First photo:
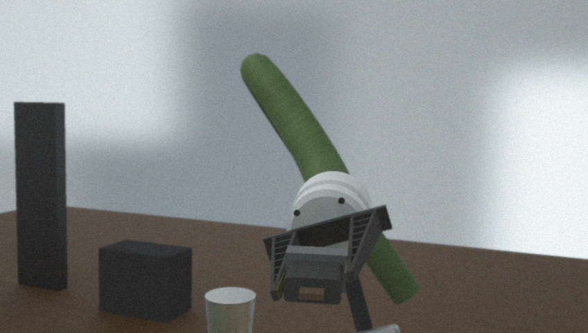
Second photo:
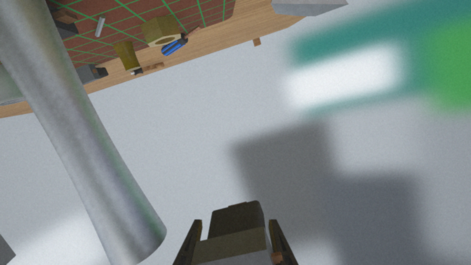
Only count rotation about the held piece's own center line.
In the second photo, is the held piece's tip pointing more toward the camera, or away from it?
Away
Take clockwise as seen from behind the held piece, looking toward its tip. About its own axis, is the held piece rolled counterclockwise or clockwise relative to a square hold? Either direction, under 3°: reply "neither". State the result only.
Counterclockwise
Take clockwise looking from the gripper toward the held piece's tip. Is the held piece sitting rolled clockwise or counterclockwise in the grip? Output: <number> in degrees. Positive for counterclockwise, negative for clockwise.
19
